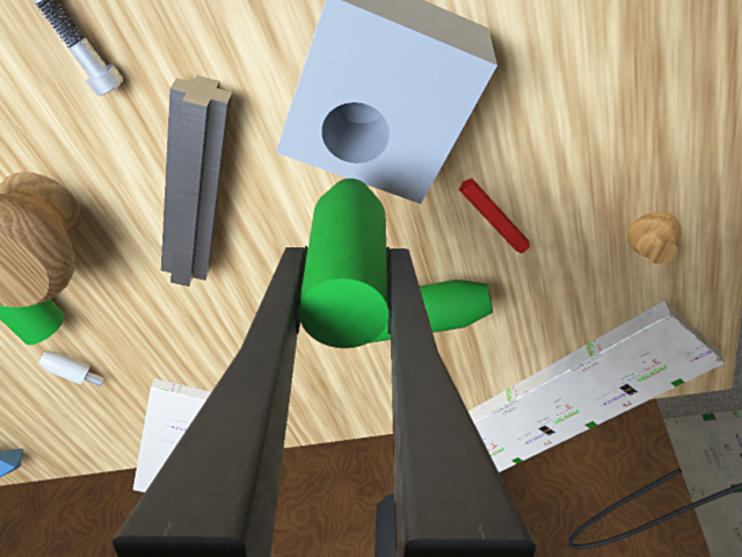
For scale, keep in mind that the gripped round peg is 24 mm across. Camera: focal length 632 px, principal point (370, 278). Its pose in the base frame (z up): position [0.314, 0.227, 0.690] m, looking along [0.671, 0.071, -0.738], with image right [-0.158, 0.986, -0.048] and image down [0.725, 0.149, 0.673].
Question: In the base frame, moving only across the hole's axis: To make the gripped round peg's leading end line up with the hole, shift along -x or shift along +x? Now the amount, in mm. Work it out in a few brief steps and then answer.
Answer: Move right ≈ -1.1 mm, along [-0.03, 1.00, 0.00]
Move farther from the camera ≈ -13.2 mm, along [1.00, 0.03, 0.00]
x: -1.1 × -0.03 + -13.2 × 1.0 = -13.2 mm
Answer: -x, 13.2 mm
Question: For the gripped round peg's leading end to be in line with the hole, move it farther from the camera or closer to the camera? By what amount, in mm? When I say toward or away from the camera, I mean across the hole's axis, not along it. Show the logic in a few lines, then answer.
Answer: Tip at (350, 196), hole at (355, 133)
Gap along the axis ≈ 19.9 mm
Pushed straight in, it lands at (354, 165)
Its miss has a component of 31.6 px farther from the camera
Scale that way ≈ 2.4 px/mm
Offset = 31.6 / 2.4 = 13.2 mm
Answer: Closer, 13.2 mm
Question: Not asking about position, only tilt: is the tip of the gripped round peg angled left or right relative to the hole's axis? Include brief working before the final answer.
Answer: Tip at (350, 196)
50 mm back along its center line: (345, 282)
If it were straight, that would be at (338, 296)
The difference has a component of 5.3 px right
At about 3.49 px/mm, that's 5.3 / 3.49 = 1.5 mm
Its back end leans asin(1.5 / 50) = 2° that way, so its tip points left
Answer: Left
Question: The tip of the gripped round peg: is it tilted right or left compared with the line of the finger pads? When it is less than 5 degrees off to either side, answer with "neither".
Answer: neither
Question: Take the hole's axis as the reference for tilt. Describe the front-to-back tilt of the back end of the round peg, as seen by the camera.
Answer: Leaning toward the camera
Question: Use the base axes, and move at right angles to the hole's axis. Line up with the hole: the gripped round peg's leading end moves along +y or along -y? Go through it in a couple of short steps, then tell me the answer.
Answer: Move right ≈ -1.1 mm, along [-0.03, 1.00, 0.00]
Move farther from the camera ≈ -13.2 mm, along [1.00, 0.03, 0.00]
y: -1.1 × 1.0 + -13.2 × 0.03 = -1.5 mm
Answer: -y
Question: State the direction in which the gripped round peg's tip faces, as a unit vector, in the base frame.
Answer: [0.11, -0.03, -0.99]
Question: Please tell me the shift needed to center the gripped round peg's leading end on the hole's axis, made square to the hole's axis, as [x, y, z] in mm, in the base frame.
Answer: [-13.1, -1.5, 0.0]
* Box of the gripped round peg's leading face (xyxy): [330, 178, 371, 214]
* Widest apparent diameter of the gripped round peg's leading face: 41 px
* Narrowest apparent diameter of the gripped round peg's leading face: 36 px
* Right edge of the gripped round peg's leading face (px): (371, 199)
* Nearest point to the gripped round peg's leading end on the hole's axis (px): (351, 163)
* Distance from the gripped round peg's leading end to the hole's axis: 13.2 mm
